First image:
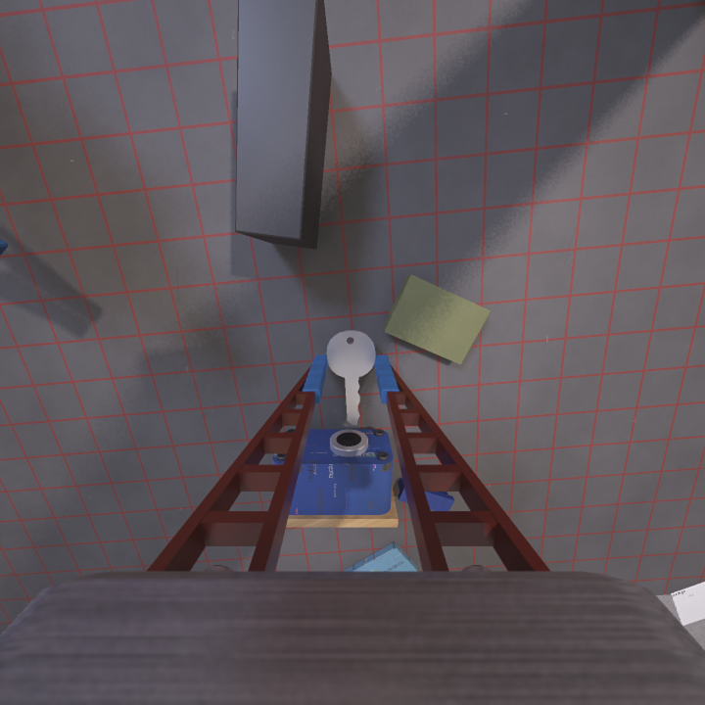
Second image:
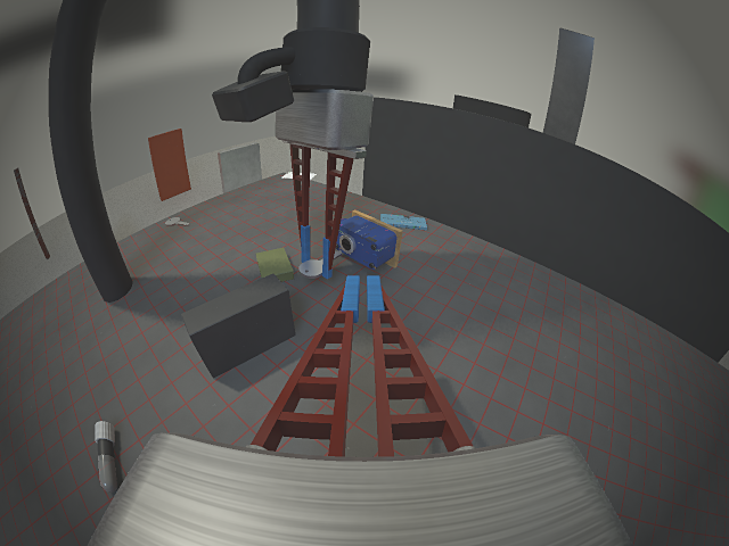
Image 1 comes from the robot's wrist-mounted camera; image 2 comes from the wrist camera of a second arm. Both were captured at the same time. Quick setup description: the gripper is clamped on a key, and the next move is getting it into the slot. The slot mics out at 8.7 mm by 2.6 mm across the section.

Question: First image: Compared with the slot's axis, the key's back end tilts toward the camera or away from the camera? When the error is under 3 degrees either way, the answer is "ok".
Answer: ok
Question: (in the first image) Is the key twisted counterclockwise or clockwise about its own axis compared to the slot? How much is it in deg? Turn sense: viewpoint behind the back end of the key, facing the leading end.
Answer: Unclear from this view: somewhere between 21 degrees clockwise and 8 degrees counterclockwise. I'd look again from closer, or from another side.
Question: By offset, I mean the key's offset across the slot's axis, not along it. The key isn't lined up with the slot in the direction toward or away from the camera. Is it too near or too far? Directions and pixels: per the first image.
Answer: Too far
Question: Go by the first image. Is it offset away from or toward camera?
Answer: Away
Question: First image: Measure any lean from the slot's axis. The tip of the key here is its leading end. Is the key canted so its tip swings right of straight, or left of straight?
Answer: Right
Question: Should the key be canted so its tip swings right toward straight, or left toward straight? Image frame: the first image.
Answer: Left
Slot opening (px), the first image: (348, 439)
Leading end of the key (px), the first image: (354, 424)
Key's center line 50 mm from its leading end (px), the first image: (350, 341)
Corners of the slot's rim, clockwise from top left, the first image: (341, 437), (356, 437), (356, 440), (341, 440)
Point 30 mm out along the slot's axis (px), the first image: (348, 389)
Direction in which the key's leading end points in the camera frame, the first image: [0.05, 0.96, 0.26]
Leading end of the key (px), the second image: (340, 251)
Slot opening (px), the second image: (346, 244)
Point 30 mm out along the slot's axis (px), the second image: (325, 255)
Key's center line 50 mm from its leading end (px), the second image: (307, 272)
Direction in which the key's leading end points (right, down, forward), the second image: [0.62, -0.45, 0.64]
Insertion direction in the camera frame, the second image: [0.66, -0.42, 0.62]
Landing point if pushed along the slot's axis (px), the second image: (343, 249)
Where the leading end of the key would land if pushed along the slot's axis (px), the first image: (354, 431)
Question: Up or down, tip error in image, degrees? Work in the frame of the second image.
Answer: Up 2°
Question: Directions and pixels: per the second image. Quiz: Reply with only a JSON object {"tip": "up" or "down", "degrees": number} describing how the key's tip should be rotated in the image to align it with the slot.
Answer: {"tip": "down", "degrees": 2}
